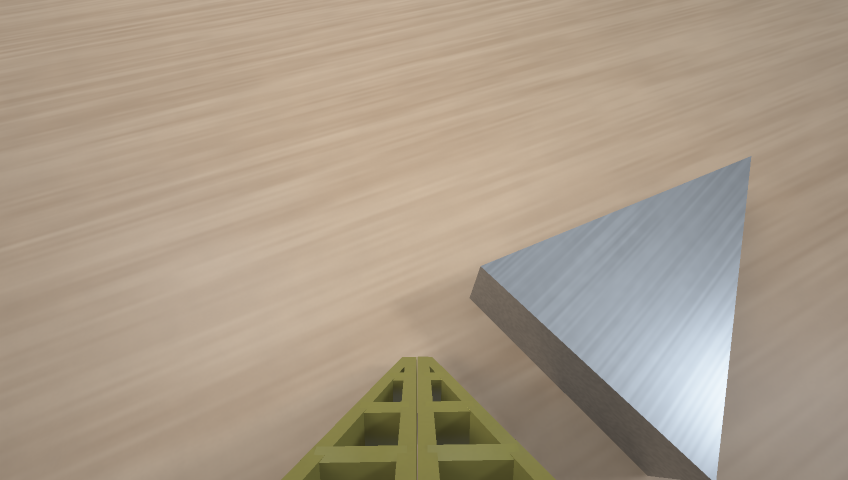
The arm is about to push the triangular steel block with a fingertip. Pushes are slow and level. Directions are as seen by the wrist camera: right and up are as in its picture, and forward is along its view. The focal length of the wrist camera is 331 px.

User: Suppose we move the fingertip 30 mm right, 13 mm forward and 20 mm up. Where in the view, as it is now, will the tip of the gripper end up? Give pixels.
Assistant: [513, 286]

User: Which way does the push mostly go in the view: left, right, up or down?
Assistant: right

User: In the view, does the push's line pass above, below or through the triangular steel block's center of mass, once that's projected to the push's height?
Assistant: Above it

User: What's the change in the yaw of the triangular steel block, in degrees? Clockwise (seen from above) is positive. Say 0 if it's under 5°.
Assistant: 10

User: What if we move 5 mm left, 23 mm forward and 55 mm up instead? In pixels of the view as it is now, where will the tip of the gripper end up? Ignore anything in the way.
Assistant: [403, 178]

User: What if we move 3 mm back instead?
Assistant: [416, 368]

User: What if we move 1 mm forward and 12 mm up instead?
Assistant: [417, 319]
